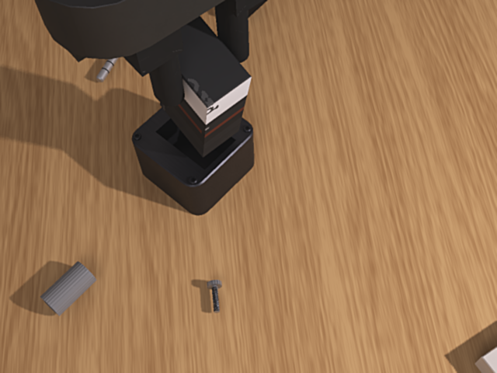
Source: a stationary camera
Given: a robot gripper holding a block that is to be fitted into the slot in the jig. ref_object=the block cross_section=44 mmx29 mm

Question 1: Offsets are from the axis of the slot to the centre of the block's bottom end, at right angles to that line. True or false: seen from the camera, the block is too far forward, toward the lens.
False

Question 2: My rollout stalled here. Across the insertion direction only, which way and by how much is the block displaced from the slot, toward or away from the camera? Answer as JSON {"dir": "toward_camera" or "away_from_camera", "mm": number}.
{"dir": "away_from_camera", "mm": 3.4}

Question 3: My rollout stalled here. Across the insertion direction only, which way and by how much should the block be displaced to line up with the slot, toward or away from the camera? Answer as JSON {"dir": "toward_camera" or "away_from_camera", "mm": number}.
{"dir": "toward_camera", "mm": 3.4}

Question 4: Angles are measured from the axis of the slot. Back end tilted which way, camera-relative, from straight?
Toward the camera.

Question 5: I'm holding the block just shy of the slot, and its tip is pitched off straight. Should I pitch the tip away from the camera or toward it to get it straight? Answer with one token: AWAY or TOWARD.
TOWARD

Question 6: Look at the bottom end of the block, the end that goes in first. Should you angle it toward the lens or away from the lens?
toward

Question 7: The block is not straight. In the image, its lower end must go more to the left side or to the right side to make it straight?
right

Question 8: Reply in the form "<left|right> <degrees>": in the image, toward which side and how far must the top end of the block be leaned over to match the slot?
left 4

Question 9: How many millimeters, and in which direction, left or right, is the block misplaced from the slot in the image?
4.3 mm, right

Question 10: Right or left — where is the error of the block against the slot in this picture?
Right

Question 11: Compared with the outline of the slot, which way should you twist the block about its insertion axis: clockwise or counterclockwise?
Twist it counterclockwise.

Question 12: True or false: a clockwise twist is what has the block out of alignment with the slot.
True

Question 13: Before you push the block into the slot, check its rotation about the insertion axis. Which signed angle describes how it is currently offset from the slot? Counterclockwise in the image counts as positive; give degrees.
-9°
